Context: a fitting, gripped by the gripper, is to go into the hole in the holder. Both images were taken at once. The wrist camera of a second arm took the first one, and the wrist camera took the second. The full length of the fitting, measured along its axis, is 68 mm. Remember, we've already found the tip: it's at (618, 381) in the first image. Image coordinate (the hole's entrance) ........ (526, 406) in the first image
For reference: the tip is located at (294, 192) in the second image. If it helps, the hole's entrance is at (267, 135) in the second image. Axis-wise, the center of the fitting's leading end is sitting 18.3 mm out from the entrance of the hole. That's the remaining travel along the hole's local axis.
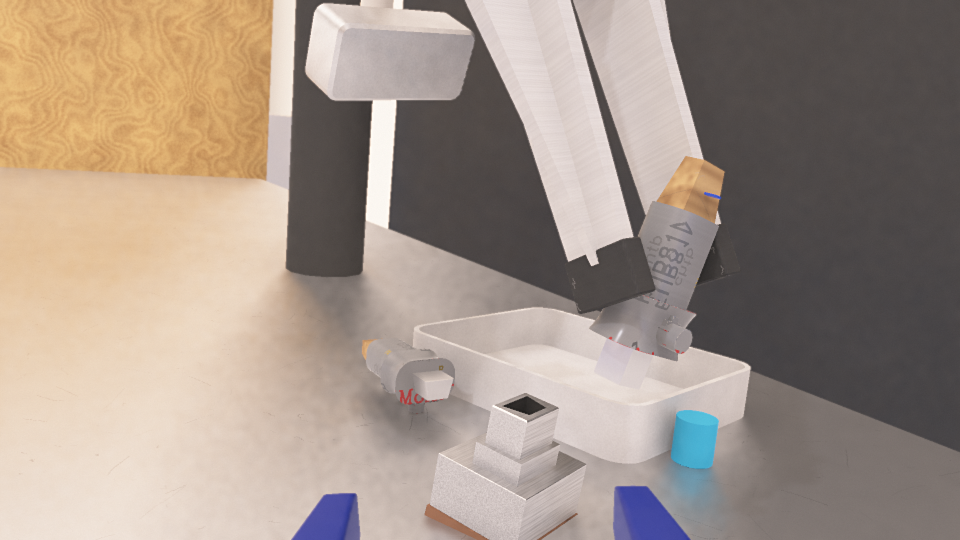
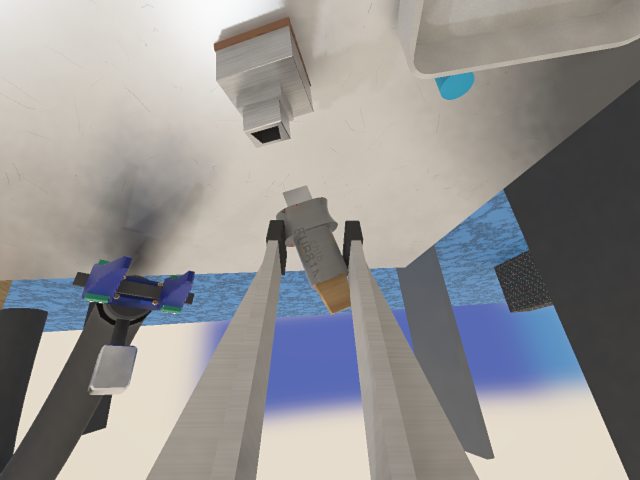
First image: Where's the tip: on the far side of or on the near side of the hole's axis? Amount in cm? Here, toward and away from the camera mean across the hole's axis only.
Near side, 0.98 cm

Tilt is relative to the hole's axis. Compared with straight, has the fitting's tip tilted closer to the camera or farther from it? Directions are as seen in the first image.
Closer to the camera.

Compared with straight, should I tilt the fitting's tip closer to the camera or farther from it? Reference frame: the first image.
Farther from the camera.

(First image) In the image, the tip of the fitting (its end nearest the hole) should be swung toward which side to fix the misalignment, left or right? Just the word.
right

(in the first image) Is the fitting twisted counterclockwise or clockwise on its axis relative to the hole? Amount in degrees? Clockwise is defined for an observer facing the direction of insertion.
Clockwise, 17°
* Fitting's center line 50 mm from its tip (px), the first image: (681, 223)
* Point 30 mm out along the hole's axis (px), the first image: (544, 316)
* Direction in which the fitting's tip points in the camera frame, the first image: [-0.35, 0.93, 0.06]
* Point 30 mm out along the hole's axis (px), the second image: (271, 189)
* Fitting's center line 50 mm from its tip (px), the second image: (327, 275)
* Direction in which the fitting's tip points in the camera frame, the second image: [-0.36, -0.88, 0.29]
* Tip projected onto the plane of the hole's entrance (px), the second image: (291, 164)
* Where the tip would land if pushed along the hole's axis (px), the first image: (605, 438)

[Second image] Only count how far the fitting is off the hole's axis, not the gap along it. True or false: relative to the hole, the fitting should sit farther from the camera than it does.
False

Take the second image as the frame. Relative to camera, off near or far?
Far
